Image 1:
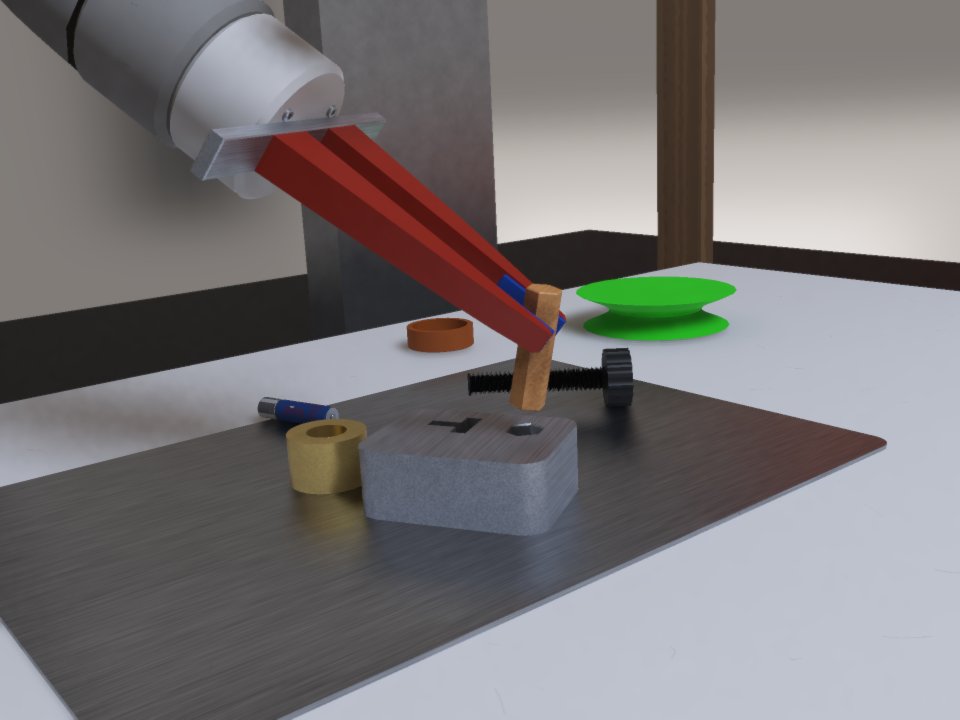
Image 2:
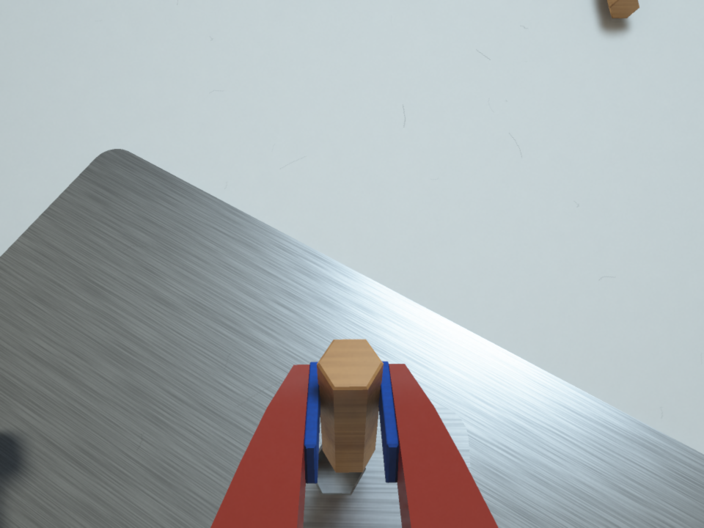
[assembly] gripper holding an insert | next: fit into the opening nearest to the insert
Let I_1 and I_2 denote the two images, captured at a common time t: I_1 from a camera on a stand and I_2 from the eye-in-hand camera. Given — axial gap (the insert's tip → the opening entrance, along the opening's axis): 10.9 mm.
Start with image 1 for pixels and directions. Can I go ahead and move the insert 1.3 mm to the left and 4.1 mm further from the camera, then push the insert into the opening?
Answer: No. Swing the insert's top 10 degrees to the left and 4 degrees further from the camera, pivoting on its lower end. Then make that move, and guide it straight in.
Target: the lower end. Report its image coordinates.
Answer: (526, 405)
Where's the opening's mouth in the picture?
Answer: (524, 429)
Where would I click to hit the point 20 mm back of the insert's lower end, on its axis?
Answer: (534, 354)
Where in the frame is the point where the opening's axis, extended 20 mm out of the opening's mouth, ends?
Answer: (522, 378)
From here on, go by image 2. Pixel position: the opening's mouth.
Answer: (336, 468)
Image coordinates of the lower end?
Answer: (348, 450)
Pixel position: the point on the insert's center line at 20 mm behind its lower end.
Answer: (349, 417)
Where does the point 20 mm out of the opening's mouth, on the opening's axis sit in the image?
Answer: (334, 453)
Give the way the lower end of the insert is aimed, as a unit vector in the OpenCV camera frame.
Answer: [0.00, 0.62, 0.78]
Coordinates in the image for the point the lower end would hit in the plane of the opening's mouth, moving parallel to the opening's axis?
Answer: (349, 459)
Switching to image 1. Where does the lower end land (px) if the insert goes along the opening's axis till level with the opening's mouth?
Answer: (527, 432)
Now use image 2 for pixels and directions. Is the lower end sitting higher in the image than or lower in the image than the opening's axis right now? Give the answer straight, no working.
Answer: Higher
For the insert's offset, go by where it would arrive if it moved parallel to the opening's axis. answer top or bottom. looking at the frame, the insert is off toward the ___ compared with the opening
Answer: top
